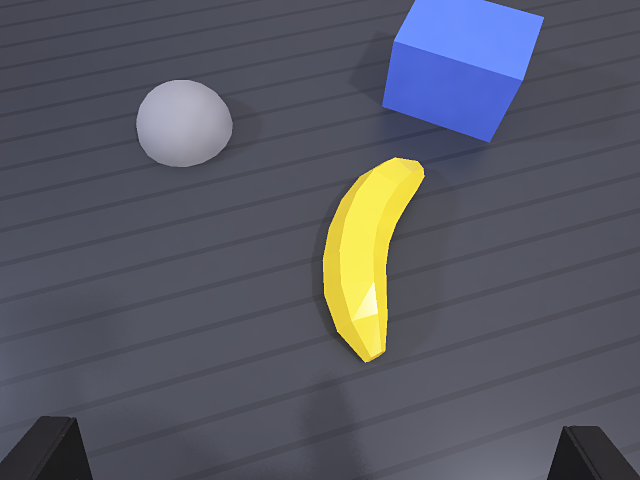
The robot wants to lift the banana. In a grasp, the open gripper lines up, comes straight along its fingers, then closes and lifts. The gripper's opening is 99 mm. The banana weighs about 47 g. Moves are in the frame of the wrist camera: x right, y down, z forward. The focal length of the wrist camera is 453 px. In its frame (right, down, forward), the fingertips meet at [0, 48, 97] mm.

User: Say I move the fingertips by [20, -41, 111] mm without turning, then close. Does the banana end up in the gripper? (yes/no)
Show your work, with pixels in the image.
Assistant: Open fingertips: [254, 252] and [469, 255]
Their height above the table: 20 mm
Way in: clear.
The fingers overlap it by 19 mm from their tips.
Width at the pads: 29 mm
Once gripped, the pads press on it head-on.
Weight: about 47 g
Center of mass: [368, 238]
The pads can hold that.
Answer: yes

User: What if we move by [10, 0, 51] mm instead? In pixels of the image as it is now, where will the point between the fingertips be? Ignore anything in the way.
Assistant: [349, 386]
